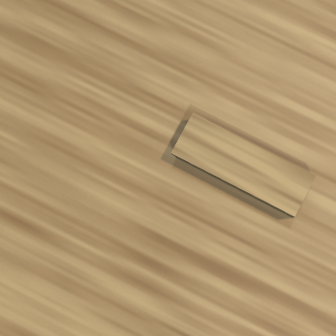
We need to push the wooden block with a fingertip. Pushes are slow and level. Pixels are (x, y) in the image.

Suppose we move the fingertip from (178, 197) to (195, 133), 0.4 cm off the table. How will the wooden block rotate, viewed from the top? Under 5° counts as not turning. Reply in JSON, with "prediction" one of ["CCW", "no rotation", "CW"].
{"prediction": "CW"}
